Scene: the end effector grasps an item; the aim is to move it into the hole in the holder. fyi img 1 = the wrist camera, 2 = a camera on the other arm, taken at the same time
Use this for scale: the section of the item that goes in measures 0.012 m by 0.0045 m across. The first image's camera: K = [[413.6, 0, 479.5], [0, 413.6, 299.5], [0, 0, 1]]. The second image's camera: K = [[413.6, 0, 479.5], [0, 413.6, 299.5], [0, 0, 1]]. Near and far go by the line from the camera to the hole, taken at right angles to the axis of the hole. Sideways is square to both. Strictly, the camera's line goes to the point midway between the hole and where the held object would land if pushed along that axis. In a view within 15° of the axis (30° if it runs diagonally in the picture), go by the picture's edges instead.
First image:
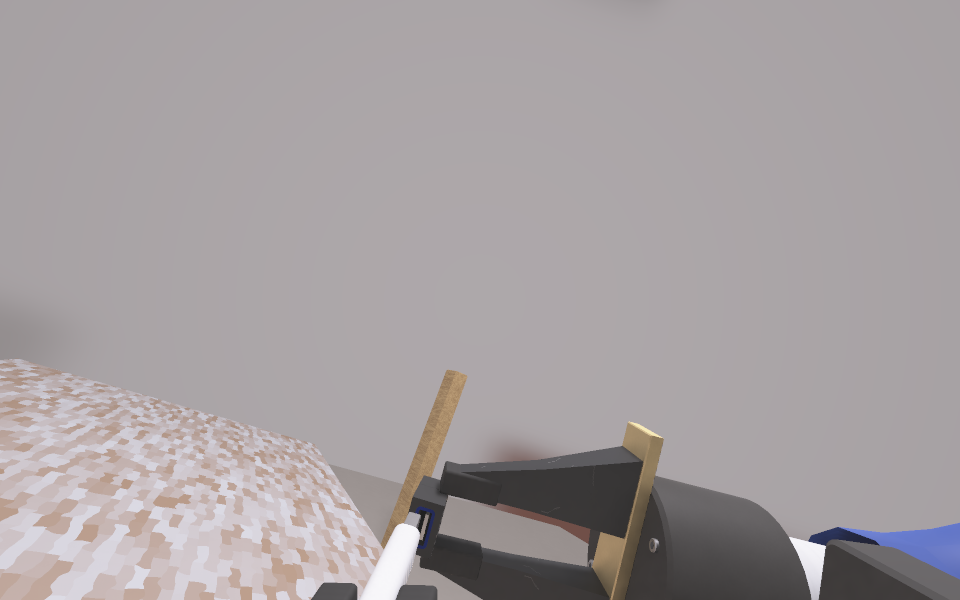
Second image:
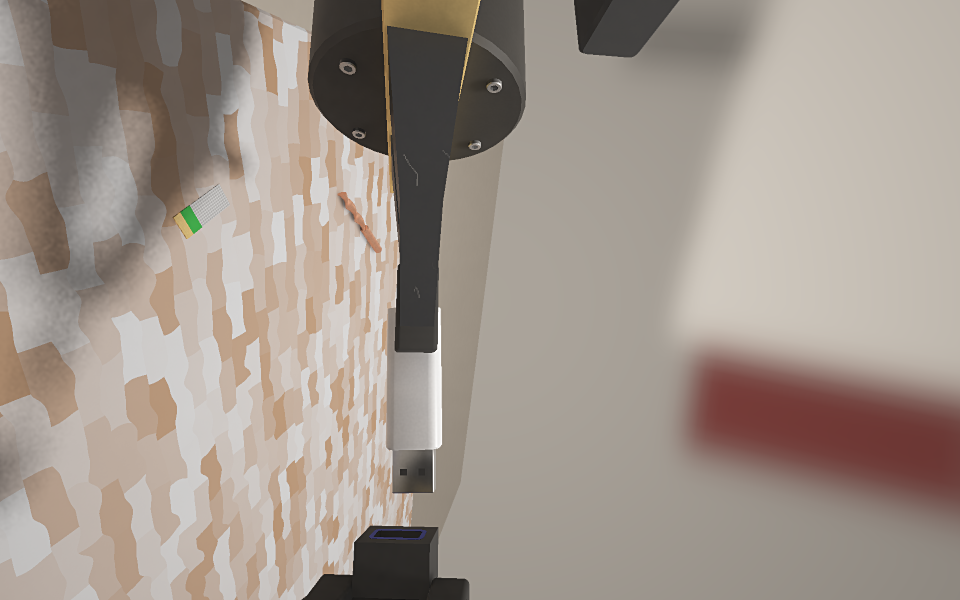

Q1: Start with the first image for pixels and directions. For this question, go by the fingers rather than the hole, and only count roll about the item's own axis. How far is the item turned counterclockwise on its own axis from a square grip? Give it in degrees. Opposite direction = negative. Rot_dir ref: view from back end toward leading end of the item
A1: -15

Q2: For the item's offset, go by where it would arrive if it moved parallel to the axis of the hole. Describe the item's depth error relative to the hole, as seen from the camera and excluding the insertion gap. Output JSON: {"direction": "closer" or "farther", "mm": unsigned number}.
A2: {"direction": "closer", "mm": 3}

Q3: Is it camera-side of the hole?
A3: Yes.

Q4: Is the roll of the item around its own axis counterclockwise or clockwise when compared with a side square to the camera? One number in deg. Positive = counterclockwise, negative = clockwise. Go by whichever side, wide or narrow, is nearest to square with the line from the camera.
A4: 8

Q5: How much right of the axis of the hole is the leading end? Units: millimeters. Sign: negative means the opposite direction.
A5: -3

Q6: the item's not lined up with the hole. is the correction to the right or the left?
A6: to the right

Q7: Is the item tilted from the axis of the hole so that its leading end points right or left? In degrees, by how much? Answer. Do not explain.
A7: 1 deg left
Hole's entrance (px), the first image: (421,527)
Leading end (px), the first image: (411,529)
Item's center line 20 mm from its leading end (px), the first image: (397,562)
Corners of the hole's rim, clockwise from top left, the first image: (419,509), (432,513), (423,546), (410,542)
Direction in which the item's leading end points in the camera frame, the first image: [0.05, 0.04, 1.00]
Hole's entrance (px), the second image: (398,534)
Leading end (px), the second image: (414,491)
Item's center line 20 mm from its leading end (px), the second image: (414,419)
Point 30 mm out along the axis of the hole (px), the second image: (401,421)
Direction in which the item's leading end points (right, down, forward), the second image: [0.03, 0.98, -0.18]
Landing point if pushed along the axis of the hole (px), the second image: (413,531)
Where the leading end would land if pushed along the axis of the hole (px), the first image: (417,516)
